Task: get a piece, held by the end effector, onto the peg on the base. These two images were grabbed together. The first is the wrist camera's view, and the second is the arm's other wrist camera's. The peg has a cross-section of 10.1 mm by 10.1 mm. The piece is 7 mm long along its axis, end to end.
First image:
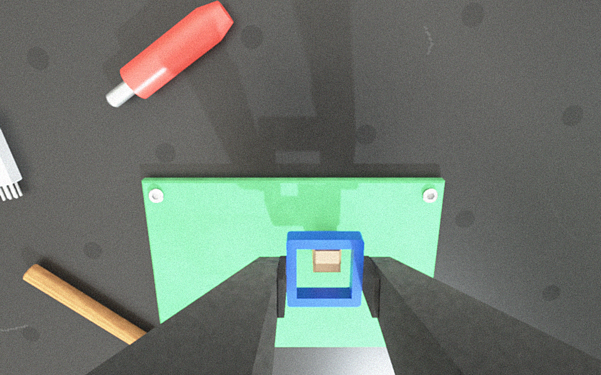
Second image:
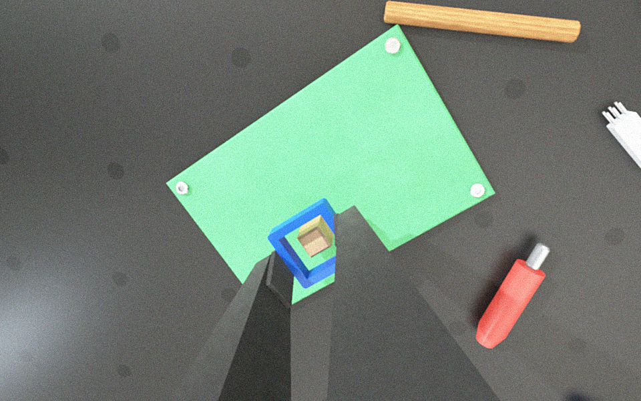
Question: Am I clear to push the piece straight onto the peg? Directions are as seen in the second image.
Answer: Yes. It's lined up and straight, so push it straight on.
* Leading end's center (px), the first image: (323, 263)
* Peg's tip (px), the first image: (327, 261)
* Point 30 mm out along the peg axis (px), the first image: (333, 312)
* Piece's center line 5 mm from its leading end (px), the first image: (324, 270)
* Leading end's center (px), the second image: (315, 240)
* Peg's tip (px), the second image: (313, 243)
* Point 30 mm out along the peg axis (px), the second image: (304, 279)
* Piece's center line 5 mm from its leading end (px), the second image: (314, 245)
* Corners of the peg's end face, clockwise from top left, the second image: (299, 239), (316, 229), (328, 246), (311, 256)
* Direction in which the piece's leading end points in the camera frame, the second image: [0.10, -0.31, 0.95]
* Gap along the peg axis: 0.2 mm
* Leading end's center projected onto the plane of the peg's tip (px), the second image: (315, 239)
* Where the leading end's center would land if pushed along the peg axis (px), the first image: (323, 263)
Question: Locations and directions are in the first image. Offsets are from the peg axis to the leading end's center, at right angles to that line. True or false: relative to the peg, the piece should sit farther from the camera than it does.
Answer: False
